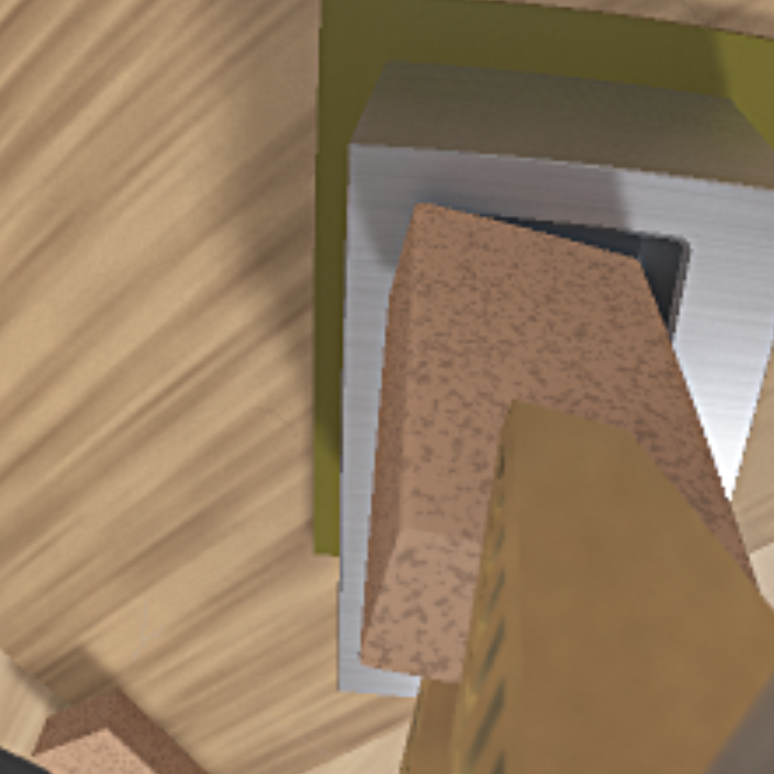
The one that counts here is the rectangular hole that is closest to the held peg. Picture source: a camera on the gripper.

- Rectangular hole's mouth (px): (562, 284)
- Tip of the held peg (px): (514, 281)
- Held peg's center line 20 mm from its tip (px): (525, 354)
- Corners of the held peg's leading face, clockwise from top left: (415, 200), (642, 261), (603, 357), (386, 304)
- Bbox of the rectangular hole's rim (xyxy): [442, 218, 685, 347]
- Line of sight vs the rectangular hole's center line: 24 degrees
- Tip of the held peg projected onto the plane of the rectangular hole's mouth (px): (514, 272)

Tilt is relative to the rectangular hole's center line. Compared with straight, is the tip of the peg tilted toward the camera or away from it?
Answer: The tip is tilted 2° toward the camera.

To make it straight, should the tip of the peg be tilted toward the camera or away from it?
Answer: The tip should be tilted 2° away from the camera.

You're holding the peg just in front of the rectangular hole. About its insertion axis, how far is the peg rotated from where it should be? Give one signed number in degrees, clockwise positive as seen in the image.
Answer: +11°

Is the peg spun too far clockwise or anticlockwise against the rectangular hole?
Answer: clockwise

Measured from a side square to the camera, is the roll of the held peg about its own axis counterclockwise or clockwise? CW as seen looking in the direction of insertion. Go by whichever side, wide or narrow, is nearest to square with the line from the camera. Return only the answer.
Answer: Clockwise

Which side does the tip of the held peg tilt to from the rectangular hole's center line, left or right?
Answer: Left

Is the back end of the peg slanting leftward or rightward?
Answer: It slants rightward.

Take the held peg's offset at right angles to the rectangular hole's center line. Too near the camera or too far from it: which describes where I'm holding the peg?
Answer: Too near the camera.

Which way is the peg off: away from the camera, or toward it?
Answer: toward
